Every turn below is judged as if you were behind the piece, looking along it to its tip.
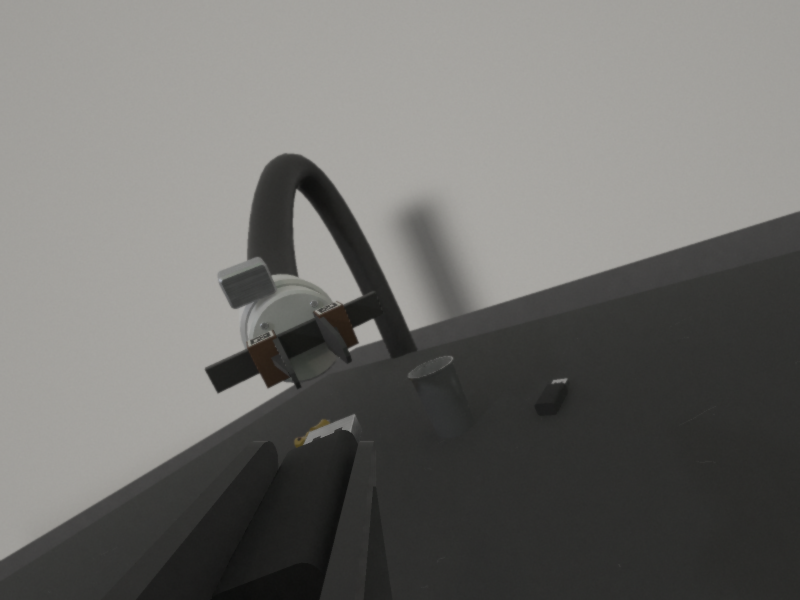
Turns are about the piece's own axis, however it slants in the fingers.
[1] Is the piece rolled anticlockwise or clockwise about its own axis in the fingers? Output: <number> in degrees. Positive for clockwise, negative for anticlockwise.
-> -23
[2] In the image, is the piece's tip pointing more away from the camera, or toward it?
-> away
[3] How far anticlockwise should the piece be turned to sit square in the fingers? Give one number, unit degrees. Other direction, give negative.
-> -23
